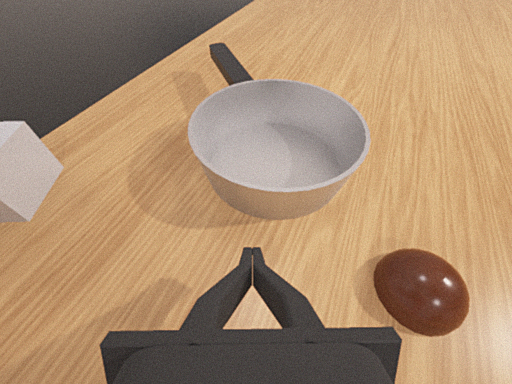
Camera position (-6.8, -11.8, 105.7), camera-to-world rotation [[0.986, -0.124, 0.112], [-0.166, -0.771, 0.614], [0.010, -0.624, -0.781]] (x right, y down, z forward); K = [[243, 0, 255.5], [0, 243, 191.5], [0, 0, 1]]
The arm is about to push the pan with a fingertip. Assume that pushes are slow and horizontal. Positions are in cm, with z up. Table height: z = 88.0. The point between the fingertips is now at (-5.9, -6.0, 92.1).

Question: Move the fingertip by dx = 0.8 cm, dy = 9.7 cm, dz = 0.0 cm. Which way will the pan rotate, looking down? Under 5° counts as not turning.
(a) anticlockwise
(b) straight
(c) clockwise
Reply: c

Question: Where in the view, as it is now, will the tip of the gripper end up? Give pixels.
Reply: (243, 147)

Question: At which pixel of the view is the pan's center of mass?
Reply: (272, 145)
